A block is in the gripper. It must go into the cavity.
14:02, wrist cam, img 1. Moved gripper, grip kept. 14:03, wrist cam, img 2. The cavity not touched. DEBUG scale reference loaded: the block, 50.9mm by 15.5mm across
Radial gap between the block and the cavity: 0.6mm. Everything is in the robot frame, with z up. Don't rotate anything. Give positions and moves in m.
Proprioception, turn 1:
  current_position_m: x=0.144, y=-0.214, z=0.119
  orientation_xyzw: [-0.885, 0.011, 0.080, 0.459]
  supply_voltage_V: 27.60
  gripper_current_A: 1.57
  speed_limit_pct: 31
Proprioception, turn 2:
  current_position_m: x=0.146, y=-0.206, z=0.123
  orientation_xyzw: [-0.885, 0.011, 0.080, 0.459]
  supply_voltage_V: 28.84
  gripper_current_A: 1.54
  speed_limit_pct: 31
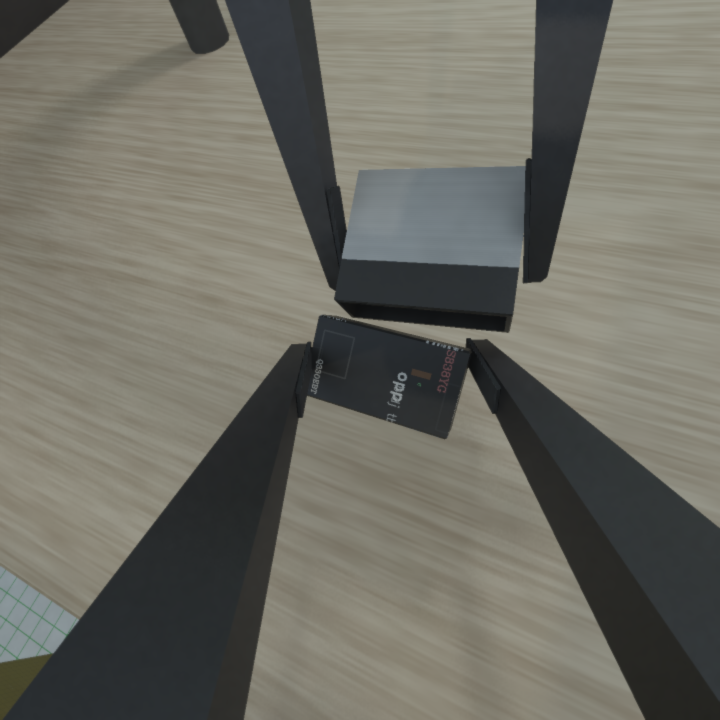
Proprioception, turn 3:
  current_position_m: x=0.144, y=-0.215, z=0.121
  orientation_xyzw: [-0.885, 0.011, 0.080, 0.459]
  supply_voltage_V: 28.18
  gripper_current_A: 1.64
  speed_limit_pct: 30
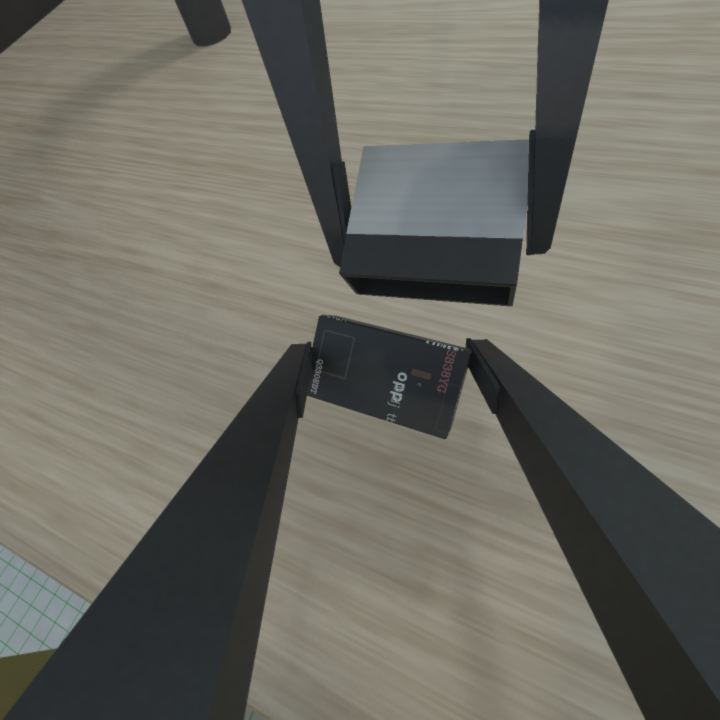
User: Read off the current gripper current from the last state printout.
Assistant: 1.64 A
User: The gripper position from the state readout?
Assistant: x=0.144, y=-0.215, z=0.121
